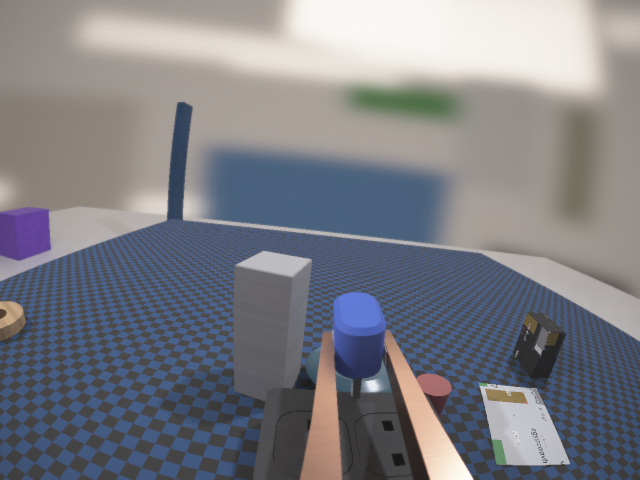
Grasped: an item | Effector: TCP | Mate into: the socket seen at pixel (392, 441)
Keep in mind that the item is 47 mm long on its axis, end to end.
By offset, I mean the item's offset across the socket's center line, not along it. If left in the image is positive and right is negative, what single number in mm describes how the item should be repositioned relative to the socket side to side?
-27.6 mm

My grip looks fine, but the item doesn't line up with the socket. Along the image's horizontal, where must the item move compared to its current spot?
To the right of it.

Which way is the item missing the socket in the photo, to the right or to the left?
It's missing it to the left.

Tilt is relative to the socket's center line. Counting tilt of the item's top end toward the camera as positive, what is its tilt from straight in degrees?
7°

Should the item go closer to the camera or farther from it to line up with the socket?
Closer

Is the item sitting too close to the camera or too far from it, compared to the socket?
Too far

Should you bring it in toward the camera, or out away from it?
In toward the camera

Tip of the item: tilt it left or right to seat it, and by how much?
Left by 5°

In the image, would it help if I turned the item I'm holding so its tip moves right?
No
